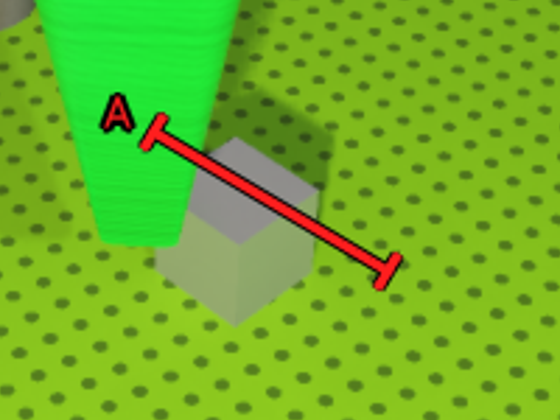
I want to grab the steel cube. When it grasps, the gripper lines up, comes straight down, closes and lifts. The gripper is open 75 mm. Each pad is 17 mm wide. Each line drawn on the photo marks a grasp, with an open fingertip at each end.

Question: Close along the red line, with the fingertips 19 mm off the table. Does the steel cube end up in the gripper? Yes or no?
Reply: Yes
